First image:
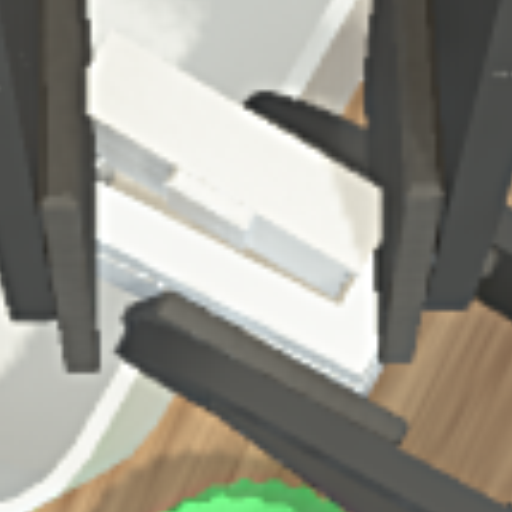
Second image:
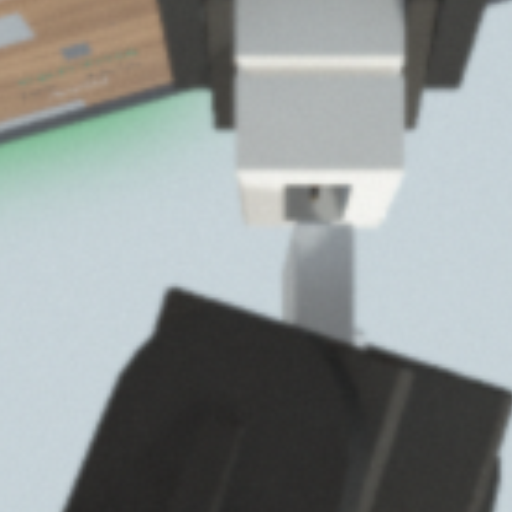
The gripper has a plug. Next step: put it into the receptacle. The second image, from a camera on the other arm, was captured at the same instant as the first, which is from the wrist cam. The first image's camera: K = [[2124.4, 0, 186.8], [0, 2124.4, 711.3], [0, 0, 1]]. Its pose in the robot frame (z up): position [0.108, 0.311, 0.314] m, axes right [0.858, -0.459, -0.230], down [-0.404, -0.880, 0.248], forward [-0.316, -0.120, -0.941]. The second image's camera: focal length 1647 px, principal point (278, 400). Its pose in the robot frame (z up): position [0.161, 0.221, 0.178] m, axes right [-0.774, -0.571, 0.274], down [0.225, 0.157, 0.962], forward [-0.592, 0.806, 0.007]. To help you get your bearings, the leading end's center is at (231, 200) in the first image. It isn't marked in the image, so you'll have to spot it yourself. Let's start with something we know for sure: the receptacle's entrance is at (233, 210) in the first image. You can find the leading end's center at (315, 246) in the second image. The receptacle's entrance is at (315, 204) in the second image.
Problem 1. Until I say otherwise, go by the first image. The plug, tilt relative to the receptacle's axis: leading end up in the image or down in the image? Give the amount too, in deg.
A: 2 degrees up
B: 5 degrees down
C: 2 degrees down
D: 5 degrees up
A
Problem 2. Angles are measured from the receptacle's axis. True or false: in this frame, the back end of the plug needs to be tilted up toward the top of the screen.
True
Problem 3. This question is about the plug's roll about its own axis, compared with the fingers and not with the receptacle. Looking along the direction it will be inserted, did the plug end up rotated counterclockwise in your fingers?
No
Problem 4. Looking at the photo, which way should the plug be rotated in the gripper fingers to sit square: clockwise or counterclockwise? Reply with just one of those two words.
counterclockwise
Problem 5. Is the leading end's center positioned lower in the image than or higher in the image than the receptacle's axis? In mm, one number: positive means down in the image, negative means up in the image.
0.0
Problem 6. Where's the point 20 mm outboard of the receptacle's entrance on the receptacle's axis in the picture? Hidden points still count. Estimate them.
(217, 140)
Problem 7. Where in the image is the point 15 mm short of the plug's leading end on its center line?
(235, 155)
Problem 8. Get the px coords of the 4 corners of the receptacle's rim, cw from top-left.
(127, 113), (375, 241), (340, 306), (93, 179)
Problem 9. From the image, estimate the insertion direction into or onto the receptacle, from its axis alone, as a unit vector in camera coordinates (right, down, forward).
[0.07, -0.02, 1.00]
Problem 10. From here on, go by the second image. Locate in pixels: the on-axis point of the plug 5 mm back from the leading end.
(315, 307)
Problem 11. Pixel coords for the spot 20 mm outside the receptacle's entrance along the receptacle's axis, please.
(316, 453)
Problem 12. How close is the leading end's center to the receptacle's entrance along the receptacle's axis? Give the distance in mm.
3.4 mm
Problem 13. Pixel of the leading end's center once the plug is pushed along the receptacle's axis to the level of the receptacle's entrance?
(315, 204)
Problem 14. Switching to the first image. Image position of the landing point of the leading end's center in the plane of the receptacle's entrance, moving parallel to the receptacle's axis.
(234, 210)
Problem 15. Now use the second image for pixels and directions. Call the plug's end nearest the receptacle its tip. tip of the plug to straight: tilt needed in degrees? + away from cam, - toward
-4°
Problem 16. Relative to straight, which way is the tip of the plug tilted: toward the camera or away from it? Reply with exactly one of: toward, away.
away
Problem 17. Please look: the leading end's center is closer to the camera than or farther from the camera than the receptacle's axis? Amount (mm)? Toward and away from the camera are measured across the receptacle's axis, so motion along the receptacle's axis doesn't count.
Closer, 0.1 mm
